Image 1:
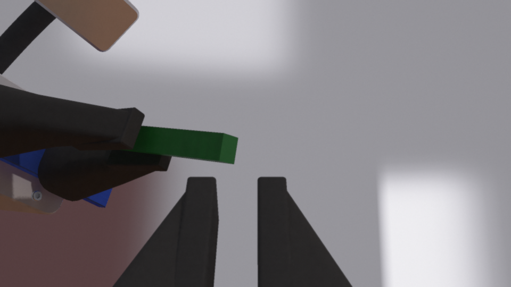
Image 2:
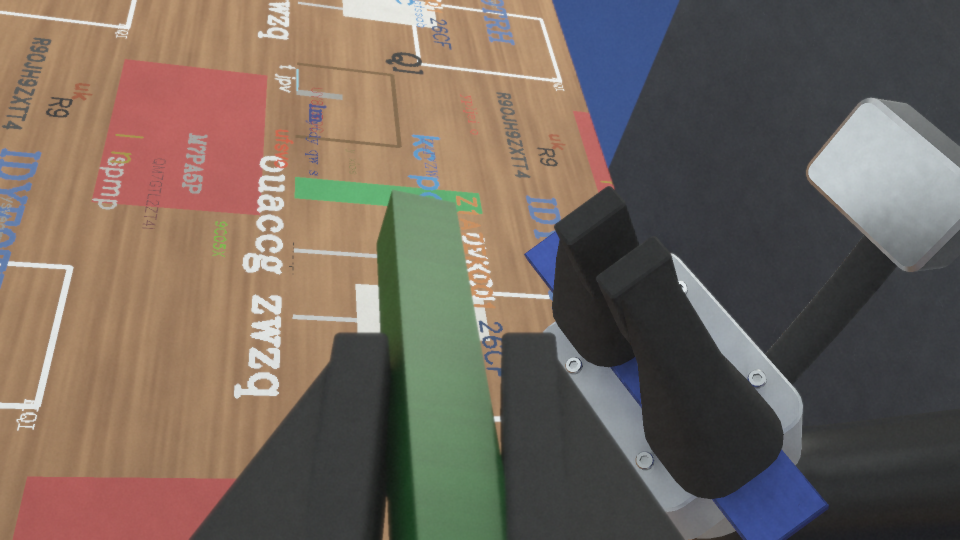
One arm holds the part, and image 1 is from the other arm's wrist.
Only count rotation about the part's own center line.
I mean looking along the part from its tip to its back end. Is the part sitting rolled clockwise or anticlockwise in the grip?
anticlockwise
